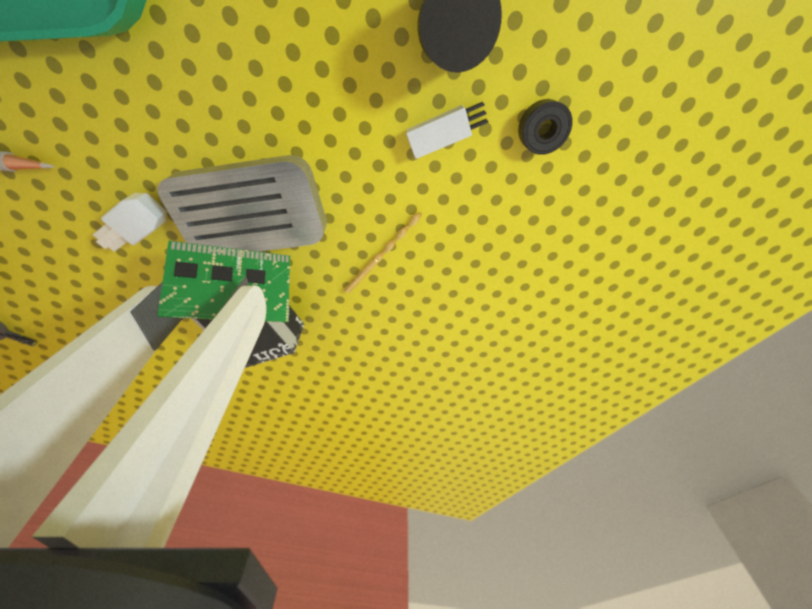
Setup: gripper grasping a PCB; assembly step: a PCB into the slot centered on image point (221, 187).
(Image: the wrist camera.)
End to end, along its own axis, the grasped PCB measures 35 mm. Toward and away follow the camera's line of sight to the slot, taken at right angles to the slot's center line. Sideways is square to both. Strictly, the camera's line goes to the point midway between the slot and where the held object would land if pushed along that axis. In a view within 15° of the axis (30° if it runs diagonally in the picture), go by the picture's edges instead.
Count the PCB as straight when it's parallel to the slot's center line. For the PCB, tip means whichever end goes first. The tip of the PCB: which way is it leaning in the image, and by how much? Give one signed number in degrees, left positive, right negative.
29°
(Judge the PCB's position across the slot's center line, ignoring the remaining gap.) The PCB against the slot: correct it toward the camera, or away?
toward the camera
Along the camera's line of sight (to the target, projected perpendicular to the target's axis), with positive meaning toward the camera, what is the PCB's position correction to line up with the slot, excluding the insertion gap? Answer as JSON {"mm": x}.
{"mm": 10.9}
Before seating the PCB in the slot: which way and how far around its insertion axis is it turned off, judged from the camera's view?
clockwise 32°
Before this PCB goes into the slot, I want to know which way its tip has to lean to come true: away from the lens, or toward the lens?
Away from the lens
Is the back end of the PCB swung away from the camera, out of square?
Yes
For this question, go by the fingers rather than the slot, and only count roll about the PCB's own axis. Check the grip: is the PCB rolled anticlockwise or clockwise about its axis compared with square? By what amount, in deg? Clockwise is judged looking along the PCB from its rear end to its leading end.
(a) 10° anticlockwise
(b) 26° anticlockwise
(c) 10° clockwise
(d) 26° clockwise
d
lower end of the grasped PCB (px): (233, 249)
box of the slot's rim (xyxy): [168, 177, 276, 197]
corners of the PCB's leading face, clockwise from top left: (170, 240), (289, 255), (288, 256), (170, 242)
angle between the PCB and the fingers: 37°
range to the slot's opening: 19.1 cm
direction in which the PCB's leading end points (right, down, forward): [-0.07, -0.95, 0.29]
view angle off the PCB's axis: 65°
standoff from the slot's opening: 17.2 mm
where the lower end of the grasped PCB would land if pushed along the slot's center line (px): (246, 232)
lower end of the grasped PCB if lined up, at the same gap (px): (205, 201)
